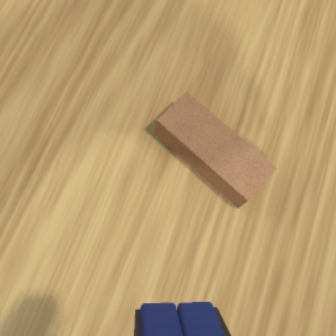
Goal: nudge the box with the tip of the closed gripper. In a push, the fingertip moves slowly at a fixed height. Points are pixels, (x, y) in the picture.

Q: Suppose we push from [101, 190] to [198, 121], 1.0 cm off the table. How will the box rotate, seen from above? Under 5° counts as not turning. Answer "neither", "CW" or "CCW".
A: CW

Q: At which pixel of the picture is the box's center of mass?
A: [212, 149]

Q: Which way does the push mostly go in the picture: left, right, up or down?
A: right
